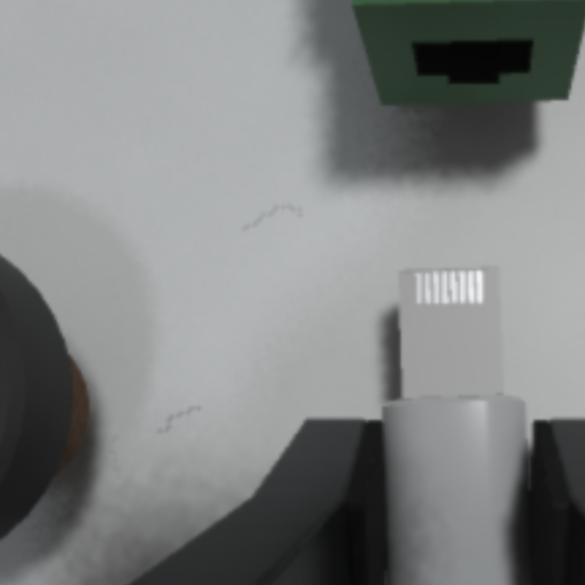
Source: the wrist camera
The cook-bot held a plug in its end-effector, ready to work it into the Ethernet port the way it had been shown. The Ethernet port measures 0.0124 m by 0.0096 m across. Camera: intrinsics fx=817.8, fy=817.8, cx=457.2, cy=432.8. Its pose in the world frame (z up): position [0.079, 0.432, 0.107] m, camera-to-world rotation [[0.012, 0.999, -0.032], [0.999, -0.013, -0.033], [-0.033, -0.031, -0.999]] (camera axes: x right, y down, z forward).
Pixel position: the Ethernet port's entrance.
(473, 58)
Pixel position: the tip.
(448, 274)
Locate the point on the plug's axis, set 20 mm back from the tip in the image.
(455, 442)
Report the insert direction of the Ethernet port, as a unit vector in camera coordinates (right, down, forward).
[-0.01, -1.00, 0.03]
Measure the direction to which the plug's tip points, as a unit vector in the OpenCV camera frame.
[-0.04, -1.00, 0.03]
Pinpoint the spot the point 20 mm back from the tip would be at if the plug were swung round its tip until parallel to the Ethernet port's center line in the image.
(451, 442)
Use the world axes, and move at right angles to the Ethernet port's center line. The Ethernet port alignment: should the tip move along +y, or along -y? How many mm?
3.3 mm +y
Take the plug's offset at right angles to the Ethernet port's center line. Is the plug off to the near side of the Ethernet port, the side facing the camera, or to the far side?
far
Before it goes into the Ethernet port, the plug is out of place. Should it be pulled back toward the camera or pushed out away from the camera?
Pulled back
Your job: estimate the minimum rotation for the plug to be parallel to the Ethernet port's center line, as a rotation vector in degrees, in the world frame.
[0, 0, -1]
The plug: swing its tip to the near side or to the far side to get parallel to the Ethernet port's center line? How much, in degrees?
0 degrees
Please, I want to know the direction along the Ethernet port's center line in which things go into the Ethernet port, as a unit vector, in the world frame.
[-1.00, 0.00, 0.00]
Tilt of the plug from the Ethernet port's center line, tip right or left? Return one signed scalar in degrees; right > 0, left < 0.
-1
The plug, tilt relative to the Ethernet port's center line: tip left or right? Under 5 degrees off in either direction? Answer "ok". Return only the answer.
ok
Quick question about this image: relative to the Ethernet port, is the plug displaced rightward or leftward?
It's displaced leftward.
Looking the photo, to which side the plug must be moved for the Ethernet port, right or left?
Right
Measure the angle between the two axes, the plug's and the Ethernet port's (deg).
1
